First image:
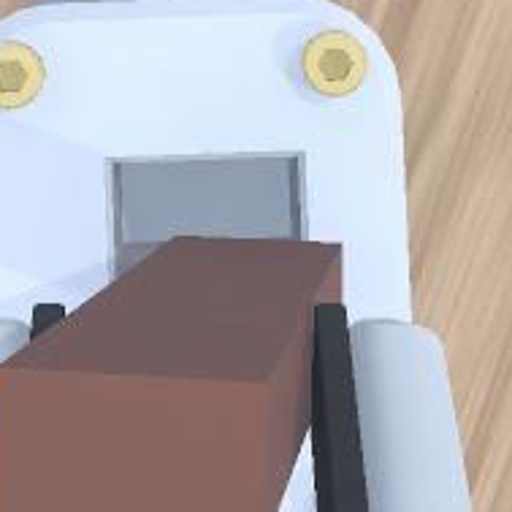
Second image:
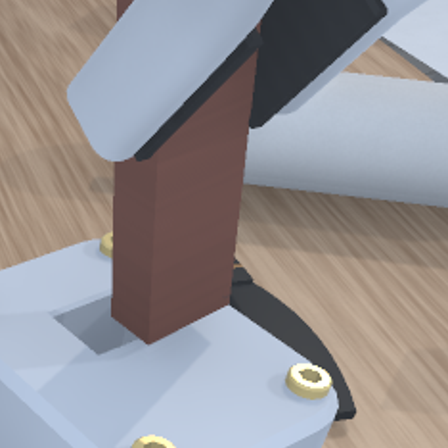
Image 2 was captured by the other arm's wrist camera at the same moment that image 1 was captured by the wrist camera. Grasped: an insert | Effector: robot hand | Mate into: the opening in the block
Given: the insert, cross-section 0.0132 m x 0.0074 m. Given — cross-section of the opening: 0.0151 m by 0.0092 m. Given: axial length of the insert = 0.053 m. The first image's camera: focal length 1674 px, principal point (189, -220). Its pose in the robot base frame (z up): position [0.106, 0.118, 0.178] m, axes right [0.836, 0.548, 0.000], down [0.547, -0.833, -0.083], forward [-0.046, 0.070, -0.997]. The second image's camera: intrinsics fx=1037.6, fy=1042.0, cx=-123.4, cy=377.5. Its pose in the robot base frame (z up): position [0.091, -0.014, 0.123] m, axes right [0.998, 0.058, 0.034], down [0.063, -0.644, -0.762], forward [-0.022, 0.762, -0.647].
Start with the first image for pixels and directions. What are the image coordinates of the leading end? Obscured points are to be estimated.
(257, 287)

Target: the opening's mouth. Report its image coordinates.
(207, 219)

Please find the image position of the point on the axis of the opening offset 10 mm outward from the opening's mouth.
(208, 242)

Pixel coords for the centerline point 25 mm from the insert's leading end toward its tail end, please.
(212, 346)

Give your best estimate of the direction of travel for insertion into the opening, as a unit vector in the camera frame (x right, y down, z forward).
[0.00, 0.08, 1.00]

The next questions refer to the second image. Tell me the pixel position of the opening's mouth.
(118, 315)

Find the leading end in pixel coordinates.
(169, 310)

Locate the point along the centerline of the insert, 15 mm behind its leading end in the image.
(176, 213)

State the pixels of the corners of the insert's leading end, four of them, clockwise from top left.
(111, 316), (190, 278), (229, 304), (148, 345)

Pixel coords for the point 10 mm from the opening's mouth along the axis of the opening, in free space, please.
(133, 251)

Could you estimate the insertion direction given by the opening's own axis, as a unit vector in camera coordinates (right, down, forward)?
[-0.03, 0.76, 0.65]

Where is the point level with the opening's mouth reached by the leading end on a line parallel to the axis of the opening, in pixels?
(165, 326)

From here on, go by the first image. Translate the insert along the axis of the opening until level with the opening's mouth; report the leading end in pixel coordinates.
(256, 280)

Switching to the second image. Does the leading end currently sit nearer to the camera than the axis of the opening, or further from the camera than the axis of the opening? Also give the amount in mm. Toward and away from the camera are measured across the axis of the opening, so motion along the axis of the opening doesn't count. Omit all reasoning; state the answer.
nearer, 0.2 mm

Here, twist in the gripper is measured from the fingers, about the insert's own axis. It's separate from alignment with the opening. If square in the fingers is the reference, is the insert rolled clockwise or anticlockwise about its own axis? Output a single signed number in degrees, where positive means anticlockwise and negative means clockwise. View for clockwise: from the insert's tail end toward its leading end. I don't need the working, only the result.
-1

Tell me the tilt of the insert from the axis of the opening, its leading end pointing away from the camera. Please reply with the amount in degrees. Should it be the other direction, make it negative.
4

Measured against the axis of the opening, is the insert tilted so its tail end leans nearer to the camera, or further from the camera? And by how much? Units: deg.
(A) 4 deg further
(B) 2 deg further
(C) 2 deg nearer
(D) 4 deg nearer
D

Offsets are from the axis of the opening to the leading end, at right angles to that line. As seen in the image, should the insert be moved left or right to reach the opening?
Left

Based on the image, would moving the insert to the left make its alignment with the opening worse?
No

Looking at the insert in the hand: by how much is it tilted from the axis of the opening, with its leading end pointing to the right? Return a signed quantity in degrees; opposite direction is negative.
9

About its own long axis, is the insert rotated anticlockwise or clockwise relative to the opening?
clockwise

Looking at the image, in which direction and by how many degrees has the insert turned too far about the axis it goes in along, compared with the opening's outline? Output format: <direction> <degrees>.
clockwise 3

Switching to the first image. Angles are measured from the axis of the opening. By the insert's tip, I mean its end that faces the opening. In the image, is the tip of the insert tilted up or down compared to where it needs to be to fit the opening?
down

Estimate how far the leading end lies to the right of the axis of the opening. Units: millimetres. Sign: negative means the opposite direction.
4.0
